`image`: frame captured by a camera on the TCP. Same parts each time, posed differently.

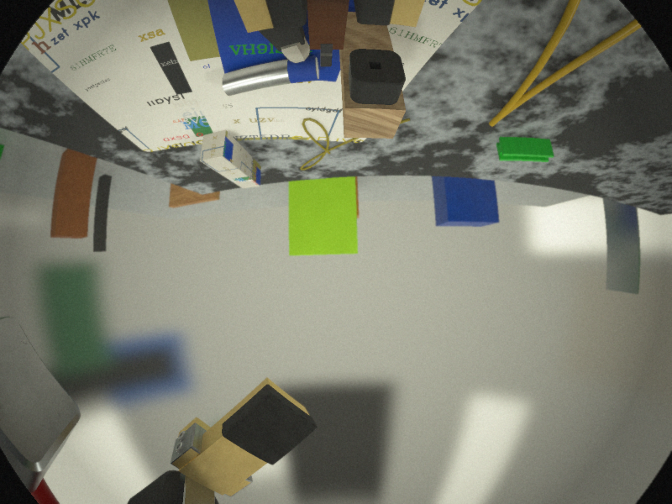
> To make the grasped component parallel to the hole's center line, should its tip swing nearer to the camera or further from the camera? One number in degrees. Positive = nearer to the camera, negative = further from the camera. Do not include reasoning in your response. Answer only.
2
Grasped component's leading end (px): (326, 63)
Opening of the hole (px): (375, 65)
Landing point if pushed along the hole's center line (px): (326, 63)
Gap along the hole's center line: 0.4 mm

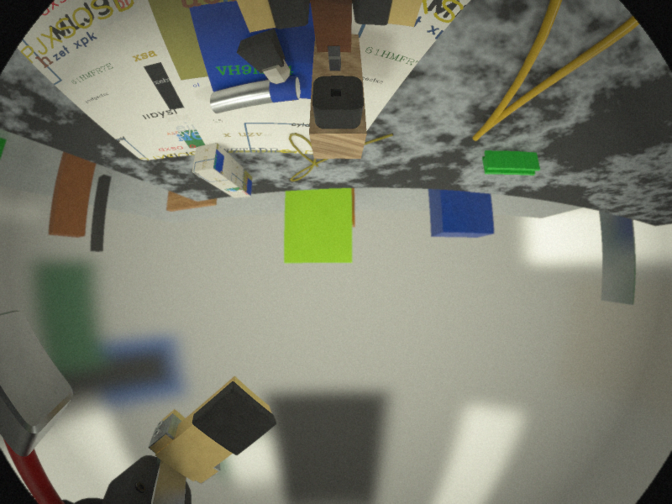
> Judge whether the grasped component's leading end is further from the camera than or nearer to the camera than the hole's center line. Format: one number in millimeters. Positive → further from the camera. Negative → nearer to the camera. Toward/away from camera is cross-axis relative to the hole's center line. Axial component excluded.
3.0
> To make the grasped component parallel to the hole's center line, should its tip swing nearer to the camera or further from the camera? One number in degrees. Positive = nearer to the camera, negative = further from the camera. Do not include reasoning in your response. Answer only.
-1
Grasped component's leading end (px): (335, 67)
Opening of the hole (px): (335, 92)
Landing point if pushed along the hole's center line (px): (335, 87)
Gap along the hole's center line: 11.8 mm

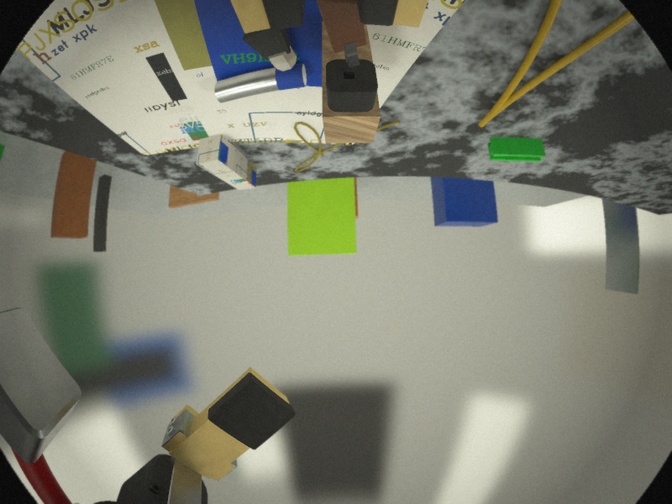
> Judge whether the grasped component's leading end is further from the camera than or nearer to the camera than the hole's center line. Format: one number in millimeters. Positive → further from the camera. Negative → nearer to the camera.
-0.4
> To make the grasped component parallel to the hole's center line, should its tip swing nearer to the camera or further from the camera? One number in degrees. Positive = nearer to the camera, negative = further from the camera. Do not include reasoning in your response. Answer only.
2
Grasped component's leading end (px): (352, 63)
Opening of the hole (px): (349, 75)
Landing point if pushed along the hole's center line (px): (352, 76)
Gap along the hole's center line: 7.7 mm
